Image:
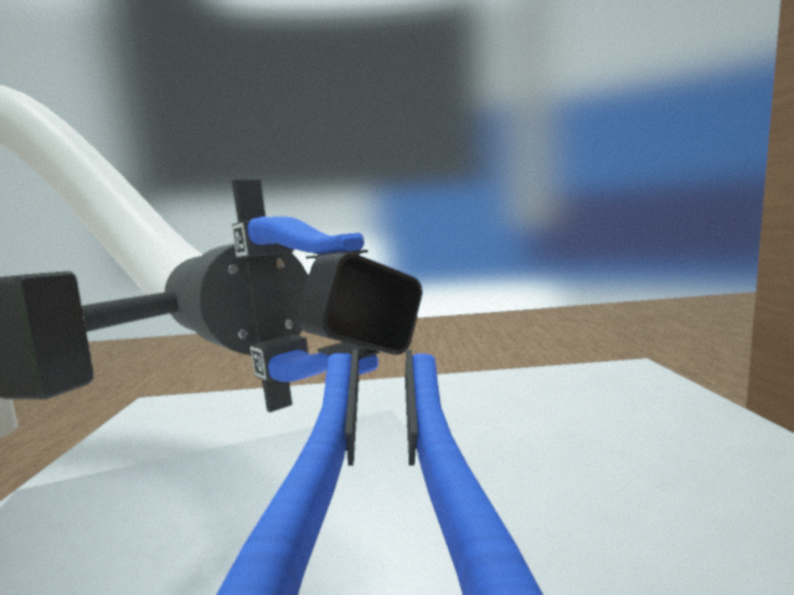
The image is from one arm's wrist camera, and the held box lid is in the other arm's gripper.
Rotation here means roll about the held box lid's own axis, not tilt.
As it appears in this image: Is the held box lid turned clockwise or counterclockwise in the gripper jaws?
Clockwise
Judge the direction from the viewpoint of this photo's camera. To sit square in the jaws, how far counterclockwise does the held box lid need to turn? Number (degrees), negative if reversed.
25
